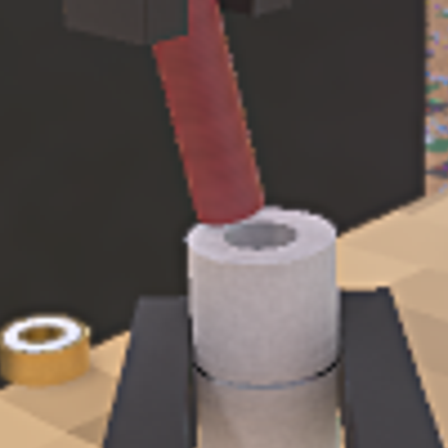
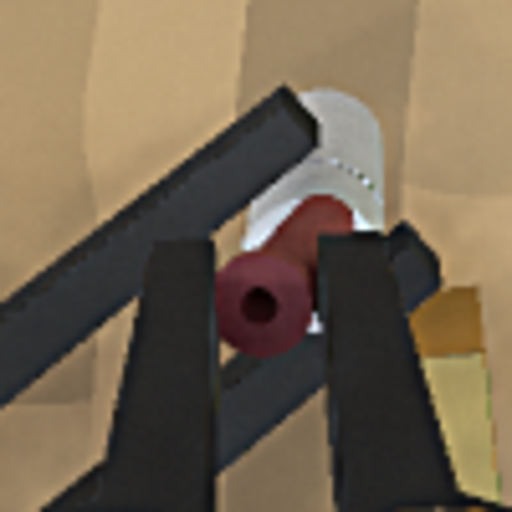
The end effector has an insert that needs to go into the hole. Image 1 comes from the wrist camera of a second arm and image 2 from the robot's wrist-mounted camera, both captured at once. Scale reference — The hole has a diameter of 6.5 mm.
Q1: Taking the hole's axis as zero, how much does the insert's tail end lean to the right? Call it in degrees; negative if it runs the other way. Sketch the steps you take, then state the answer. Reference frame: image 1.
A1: Tip at (231, 210)
10 mm back along its center line: (205, 106)
If it were straight, that would be at (226, 101)
The difference has a component of 20.8 px to the left
At about 11.53 px/mm, that's 20.8 / 11.53 = 1.8 mm
Its tail end leans asin(1.8 / 10) = 10° that way, so its tip points to the right
Final answer: -10
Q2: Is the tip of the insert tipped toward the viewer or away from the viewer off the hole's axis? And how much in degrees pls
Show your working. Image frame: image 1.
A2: Tip at (231, 210)
10 mm back along its center line: (205, 106)
If it were straight, that would be at (226, 101)
The difference has a component of 1.3 px toward the viewer
At about 3.47 px/mm, that's 1.3 / 3.47 = 0.4 mm
Its tail end leans asin(0.4 / 10) = 2° that way, so its tip points away from the viewer
Final answer: away, 2°
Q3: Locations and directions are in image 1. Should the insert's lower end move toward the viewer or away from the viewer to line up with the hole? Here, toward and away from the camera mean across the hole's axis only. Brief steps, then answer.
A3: Image 1: tip at (231, 210), hole at (261, 235)
Image 2: tip at (322, 227), hole at (312, 266)
Let g be the gap along the axis, d the offset away from image 1's camera, and s the offset to the right in image 1
s ≈ -2.6 mm
In image 1 it looks 2.4 mm out along the axis: 0.93 g + 0.37 d = 2.4
In image 2 it looks -3.6 mm out along the axis: 0.35 g - 0.67 d + 0.66 s = -3.6
Solving: g = 1.2 mm, d = 3.4 mm
Final answer: toward
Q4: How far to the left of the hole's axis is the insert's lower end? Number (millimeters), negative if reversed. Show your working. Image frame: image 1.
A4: Tip at (231, 210), hole at (261, 235)
Gap along the axis ≈ 1.2 mm
Pushed straight in, it lands at (231, 223)
Its miss has a component of 29.0 px to the left
Scale that way ≈ 11.27 px/mm
Offset = 29.0 / 11.27 = 2.6 mm
Final answer: +2.6
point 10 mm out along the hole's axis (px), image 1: (257, 126)
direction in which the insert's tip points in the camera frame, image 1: [0.25, 0.84, 0.48]
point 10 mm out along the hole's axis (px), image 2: (308, 305)
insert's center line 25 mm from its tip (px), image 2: (267, 295)
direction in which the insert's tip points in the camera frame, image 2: [0.30, -0.30, 0.91]
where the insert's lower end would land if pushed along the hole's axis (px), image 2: (322, 223)
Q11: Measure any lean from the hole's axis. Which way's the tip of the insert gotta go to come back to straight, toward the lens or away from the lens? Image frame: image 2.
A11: Toward
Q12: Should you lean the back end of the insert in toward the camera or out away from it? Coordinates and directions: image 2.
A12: away
